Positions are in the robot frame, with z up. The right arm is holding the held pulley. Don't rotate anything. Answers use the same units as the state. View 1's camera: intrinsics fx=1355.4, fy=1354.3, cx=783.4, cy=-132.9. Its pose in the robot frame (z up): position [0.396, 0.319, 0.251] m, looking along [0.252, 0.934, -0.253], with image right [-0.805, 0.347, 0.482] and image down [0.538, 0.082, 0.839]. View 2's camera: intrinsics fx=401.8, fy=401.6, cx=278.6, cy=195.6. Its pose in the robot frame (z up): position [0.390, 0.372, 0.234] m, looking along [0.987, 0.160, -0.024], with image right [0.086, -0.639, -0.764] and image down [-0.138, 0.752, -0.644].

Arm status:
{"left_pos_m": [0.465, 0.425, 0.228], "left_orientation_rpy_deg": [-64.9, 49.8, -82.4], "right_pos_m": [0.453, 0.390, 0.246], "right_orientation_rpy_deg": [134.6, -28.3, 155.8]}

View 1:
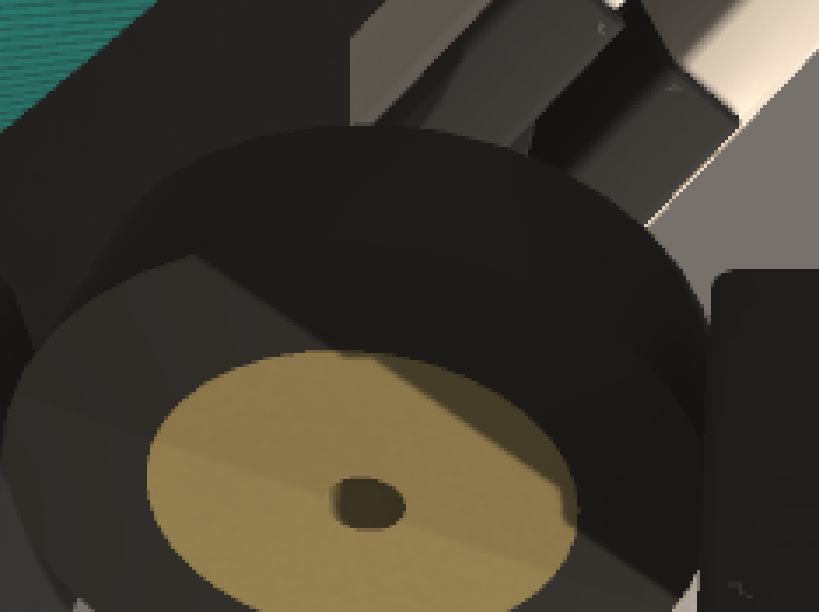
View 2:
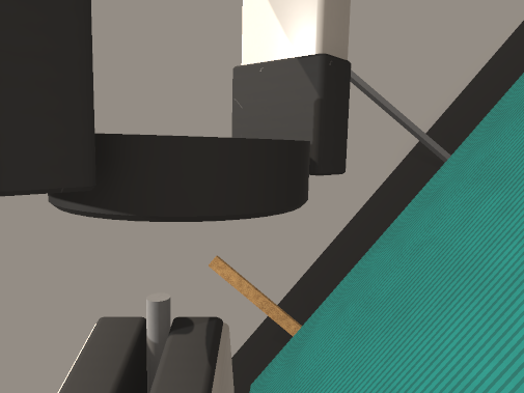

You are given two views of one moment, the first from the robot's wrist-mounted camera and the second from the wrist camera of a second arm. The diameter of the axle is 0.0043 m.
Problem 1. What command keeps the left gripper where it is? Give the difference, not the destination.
[0.000, 0.000, 0.000]
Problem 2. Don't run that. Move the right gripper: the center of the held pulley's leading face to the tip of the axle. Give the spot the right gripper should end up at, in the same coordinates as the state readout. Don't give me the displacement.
[0.458, 0.409, 0.240]
